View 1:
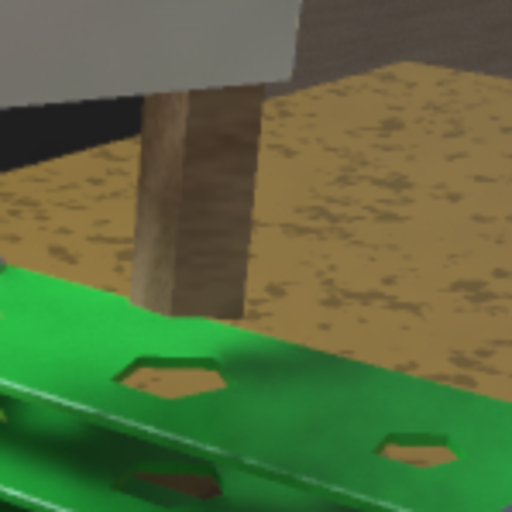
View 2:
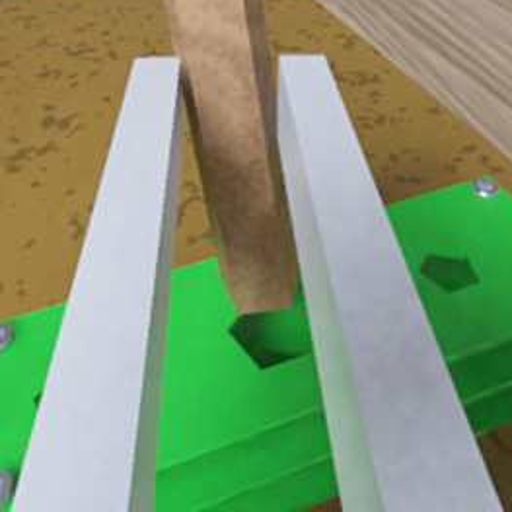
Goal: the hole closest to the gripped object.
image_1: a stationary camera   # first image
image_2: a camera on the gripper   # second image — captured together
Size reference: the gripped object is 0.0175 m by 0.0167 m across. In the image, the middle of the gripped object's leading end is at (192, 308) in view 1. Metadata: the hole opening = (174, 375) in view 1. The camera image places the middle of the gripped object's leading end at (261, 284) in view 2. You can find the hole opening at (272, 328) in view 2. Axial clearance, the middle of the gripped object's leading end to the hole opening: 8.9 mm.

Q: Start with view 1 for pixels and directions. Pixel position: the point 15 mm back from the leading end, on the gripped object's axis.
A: (201, 202)

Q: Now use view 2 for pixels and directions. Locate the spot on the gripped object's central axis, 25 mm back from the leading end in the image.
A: (244, 183)

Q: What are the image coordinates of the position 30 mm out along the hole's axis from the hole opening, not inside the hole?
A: (267, 221)

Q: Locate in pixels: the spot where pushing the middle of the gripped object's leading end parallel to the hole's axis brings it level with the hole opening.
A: (263, 313)

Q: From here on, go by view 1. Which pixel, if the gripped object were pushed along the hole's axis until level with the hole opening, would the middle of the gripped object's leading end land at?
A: (190, 367)

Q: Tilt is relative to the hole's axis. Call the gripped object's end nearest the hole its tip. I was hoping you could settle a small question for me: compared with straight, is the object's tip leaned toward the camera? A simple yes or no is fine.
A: Yes

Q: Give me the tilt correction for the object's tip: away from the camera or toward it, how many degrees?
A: Away from the camera, 8°

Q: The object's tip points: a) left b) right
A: a

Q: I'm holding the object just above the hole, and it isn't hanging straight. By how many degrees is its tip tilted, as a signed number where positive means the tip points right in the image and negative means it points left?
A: -3°

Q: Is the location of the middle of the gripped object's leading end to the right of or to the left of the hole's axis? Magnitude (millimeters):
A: 2.3 mm right

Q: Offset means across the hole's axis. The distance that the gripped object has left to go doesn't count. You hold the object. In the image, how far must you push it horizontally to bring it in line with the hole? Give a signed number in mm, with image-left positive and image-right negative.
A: +2.3 mm

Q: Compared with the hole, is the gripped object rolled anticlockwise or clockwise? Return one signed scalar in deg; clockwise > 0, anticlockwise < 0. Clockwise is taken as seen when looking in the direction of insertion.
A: 17

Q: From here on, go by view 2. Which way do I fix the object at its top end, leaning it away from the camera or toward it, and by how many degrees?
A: Toward the camera, 7°
